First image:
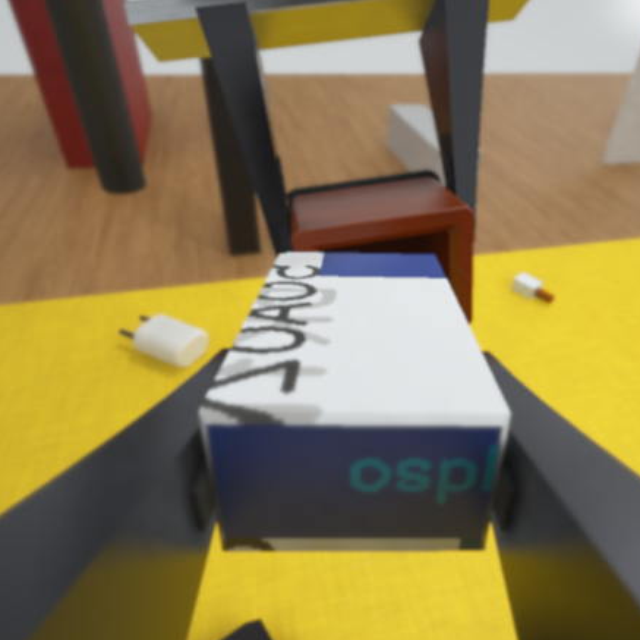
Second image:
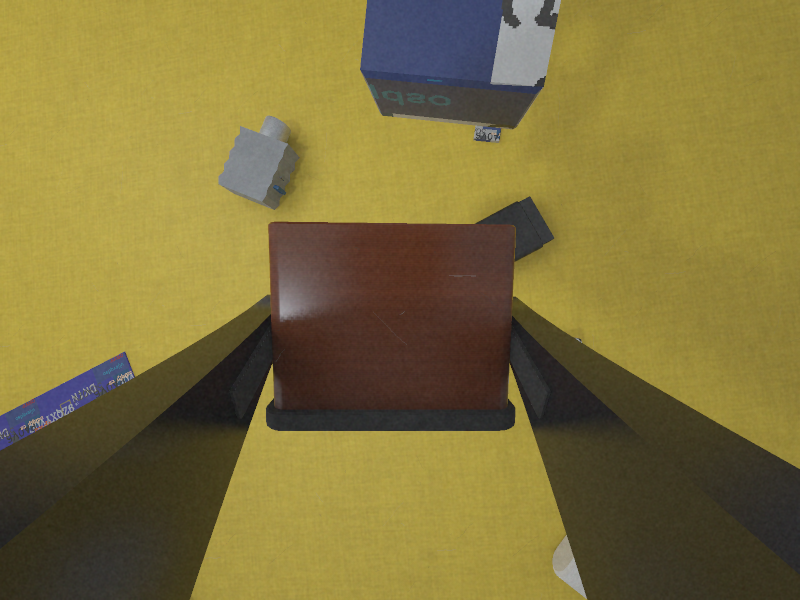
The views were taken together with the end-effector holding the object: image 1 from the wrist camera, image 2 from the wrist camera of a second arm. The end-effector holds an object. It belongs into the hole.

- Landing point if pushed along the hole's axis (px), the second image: (444, 228)
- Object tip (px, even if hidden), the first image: (357, 297)
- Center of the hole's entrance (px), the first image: (389, 283)
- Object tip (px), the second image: (447, 106)
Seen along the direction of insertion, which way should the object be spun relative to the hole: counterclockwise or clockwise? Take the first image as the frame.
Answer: It should be spun counterclockwise.
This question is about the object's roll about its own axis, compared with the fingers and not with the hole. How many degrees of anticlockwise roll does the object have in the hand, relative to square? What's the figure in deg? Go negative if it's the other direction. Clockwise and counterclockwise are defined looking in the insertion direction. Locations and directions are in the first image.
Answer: 0
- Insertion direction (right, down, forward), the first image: [-0.16, -0.51, 0.85]
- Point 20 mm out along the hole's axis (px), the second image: (393, 141)
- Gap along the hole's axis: 0.0236 m
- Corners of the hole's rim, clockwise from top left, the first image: (318, 253), (451, 232), (452, 311), (331, 331)
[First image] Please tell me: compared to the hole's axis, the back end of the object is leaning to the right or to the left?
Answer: Left
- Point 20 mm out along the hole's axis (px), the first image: (405, 319)
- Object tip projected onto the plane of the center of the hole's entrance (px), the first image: (345, 257)
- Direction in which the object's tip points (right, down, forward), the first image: [-0.02, -0.45, 0.89]
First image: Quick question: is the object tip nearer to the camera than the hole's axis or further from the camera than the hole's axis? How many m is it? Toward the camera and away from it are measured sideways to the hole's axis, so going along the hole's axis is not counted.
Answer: Nearer, 0.0112 m
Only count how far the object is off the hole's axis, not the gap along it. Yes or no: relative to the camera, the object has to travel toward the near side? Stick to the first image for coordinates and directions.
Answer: No
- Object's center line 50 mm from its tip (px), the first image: (355, 452)
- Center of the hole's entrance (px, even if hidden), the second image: (393, 231)
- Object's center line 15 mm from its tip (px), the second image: (460, 20)
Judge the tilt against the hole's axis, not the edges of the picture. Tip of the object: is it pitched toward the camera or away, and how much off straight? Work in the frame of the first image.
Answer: Away, 6°
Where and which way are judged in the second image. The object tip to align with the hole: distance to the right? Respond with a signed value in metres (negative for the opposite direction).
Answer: -0.0111
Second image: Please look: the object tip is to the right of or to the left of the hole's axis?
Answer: Right
